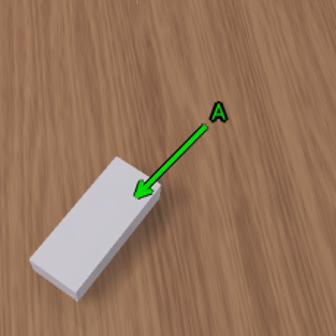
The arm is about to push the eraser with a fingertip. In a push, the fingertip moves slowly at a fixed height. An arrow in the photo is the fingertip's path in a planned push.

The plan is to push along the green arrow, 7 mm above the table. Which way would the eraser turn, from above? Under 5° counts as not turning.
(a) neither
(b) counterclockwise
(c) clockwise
a
